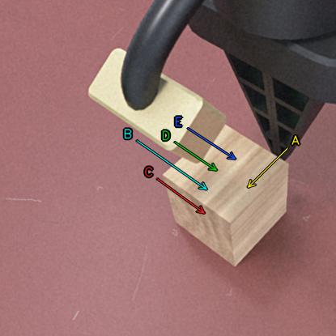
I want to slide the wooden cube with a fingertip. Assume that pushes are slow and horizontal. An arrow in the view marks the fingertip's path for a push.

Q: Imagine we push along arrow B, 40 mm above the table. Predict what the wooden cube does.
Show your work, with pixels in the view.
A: The push goes from [136, 140] to [206, 189].
In the view, it goes mostly right.
The center of mass is at [228, 194]. Projected to the push's height, it's at [227, 180].
The push's line passes below the center of mass.
Pushing right, below the center of mass, turns it counterclockwise.
Answer: It slides, and turns counterclockwise by about 20° (seen from above).
